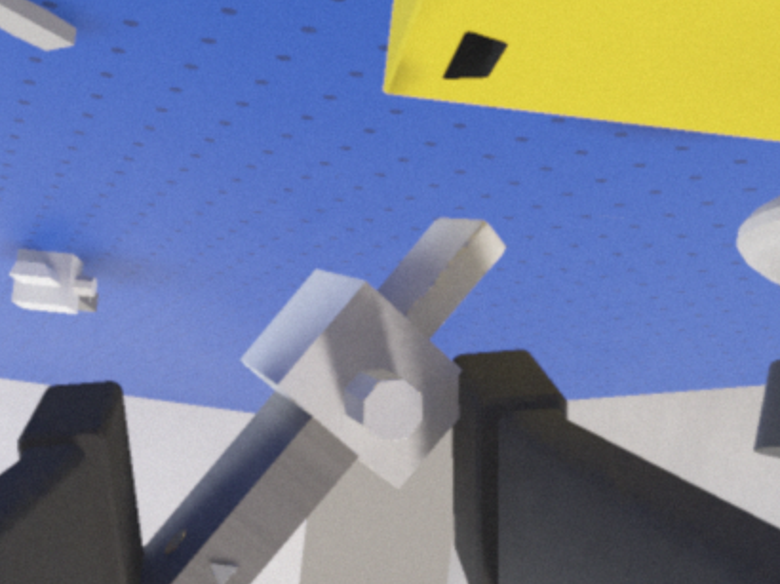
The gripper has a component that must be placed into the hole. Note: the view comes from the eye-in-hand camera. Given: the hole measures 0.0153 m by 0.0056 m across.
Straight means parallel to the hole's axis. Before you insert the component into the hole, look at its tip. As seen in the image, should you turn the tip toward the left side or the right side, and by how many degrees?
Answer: The left side, 33 degrees
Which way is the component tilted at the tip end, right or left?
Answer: Right
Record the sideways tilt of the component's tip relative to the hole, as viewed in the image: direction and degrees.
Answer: Right, 33°
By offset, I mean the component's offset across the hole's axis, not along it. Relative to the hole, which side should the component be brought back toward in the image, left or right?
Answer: Left
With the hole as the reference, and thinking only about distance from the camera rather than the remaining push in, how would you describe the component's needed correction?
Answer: Closer to the camera
